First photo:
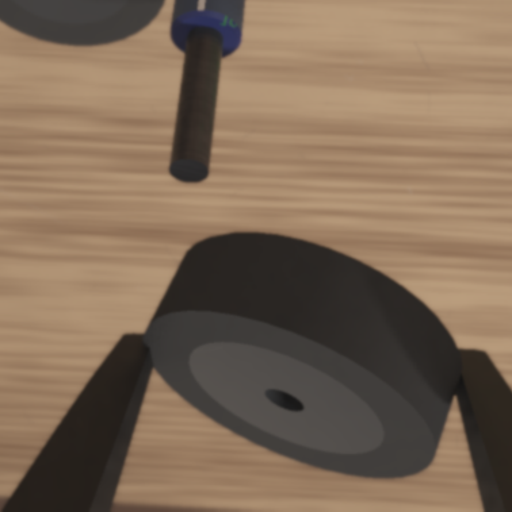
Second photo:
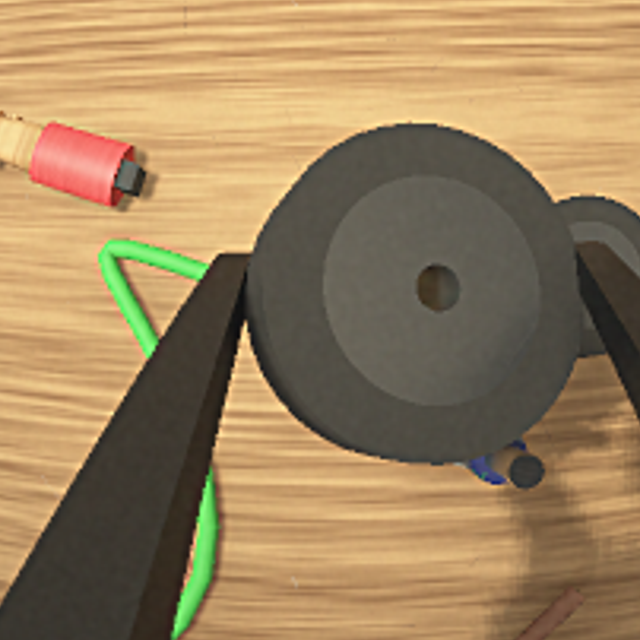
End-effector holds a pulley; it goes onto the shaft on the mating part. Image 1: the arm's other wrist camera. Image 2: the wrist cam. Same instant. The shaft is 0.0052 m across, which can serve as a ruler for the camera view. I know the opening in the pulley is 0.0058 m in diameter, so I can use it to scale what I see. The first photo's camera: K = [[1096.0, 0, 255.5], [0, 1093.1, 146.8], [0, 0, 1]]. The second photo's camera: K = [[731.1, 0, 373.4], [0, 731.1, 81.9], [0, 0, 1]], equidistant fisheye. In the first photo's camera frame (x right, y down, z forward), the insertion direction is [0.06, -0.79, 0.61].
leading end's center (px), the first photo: (318, 319)
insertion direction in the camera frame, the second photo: [0.00, 0.40, 0.92]
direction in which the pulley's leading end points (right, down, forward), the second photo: [-0.32, 0.41, 0.85]
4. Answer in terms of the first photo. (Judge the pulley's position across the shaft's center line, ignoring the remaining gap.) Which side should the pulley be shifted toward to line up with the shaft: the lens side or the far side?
the lens side
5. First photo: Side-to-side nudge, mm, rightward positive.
-18.8 mm
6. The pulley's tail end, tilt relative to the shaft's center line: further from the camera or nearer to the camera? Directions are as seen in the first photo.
further
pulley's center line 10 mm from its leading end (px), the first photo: (292, 380)
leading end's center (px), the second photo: (399, 303)
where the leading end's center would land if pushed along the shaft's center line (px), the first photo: (319, 278)
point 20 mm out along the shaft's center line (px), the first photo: (171, 308)
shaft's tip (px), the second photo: (526, 471)
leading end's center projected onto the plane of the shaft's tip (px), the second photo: (397, 308)
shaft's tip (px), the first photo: (188, 171)
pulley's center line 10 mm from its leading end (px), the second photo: (428, 292)
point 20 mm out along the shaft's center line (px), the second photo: (561, 490)
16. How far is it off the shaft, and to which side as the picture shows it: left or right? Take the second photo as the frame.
18.1 mm to the left
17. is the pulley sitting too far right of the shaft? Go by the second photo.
no
